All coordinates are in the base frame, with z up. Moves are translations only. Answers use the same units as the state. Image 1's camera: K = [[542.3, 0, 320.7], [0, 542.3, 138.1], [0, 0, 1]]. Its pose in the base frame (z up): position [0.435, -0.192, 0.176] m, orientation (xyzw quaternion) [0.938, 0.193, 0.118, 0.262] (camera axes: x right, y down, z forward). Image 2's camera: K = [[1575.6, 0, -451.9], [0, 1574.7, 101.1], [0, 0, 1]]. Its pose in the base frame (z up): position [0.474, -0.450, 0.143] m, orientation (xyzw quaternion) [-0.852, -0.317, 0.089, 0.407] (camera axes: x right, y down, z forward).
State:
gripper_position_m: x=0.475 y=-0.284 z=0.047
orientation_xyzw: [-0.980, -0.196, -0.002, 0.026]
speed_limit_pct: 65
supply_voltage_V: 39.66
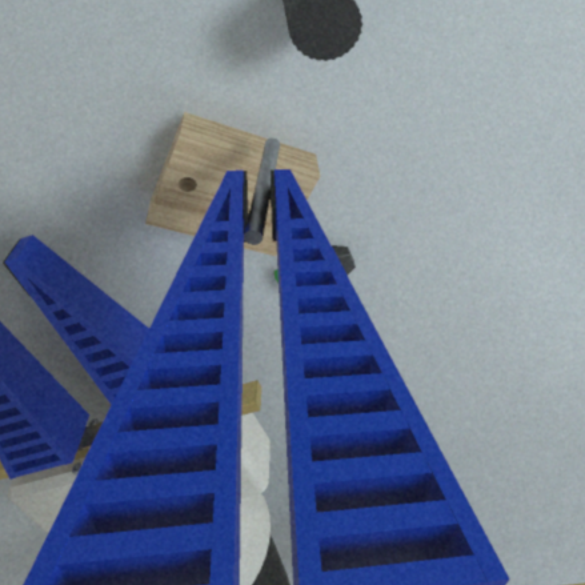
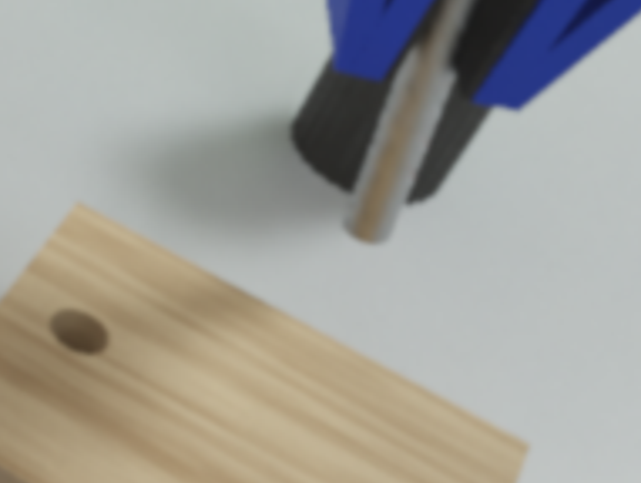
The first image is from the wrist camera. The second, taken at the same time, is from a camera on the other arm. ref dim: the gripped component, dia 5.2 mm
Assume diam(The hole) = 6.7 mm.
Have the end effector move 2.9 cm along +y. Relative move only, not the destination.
x=0.000 y=0.029 z=0.000
